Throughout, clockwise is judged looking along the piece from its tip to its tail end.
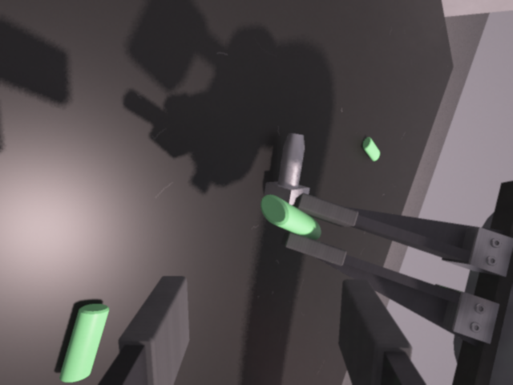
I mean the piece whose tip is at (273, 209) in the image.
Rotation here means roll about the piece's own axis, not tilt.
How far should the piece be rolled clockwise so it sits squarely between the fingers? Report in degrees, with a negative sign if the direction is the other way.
-27
